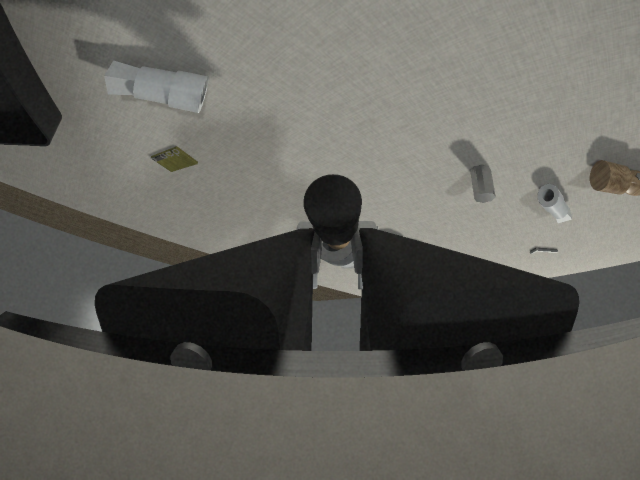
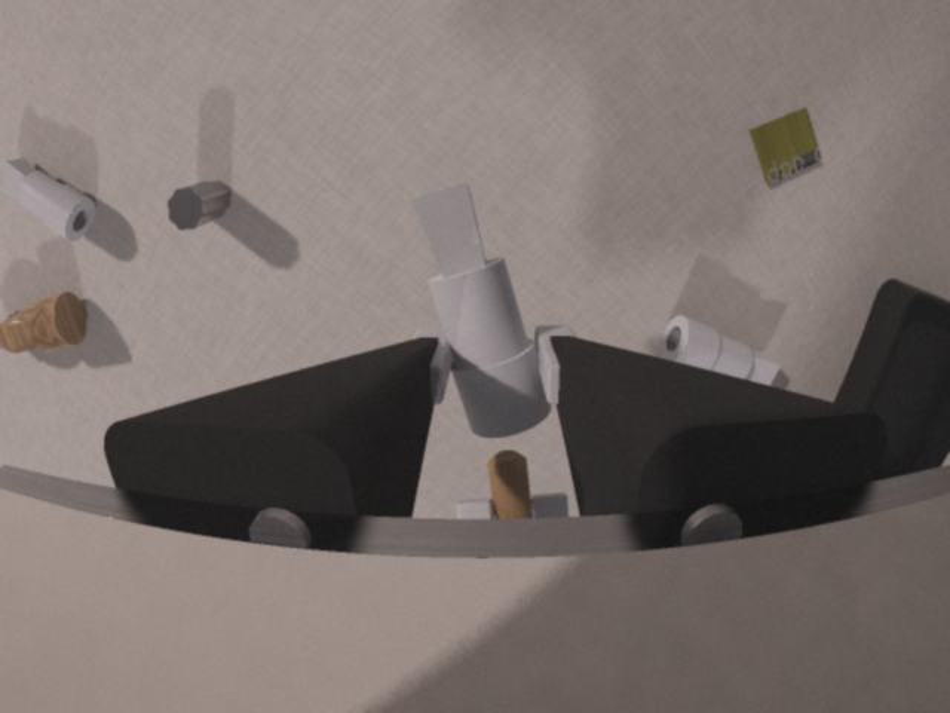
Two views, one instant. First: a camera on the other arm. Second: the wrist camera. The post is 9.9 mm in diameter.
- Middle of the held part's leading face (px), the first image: [333, 239]
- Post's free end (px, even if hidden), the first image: [338, 238]
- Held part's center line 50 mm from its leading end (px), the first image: [350, 254]
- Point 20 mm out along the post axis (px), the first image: [339, 246]
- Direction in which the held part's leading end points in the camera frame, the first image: [-0.23, -0.18, -0.96]
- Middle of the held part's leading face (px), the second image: [511, 417]
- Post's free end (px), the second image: [506, 455]
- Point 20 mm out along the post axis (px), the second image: [496, 379]
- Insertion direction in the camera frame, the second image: [0.13, 0.95, 0.29]
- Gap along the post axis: 9 mm
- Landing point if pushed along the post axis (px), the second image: [515, 451]
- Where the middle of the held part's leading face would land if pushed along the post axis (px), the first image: [332, 235]

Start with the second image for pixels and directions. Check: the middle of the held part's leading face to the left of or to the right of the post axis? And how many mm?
Right, 2 mm

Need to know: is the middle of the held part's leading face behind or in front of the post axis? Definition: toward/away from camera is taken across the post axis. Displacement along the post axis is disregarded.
Behind

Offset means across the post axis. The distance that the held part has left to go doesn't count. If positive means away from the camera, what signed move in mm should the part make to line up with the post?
-1 mm

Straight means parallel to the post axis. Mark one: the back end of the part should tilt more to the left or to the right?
right

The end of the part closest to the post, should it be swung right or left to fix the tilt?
It should be swung left.
